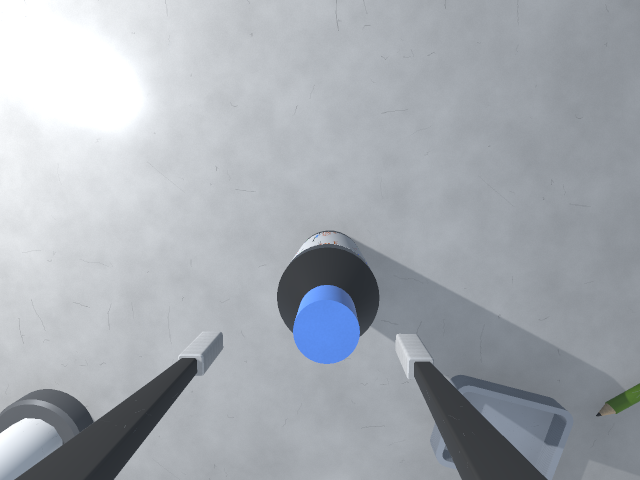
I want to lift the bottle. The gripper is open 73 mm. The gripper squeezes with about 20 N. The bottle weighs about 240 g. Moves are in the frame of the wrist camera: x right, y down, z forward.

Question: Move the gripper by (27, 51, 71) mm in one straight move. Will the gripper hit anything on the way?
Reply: No

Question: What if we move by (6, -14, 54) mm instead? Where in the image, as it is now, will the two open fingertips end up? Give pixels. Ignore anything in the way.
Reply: (260, 289) and (383, 289)

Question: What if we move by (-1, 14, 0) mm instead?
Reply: (220, 373) and (392, 376)
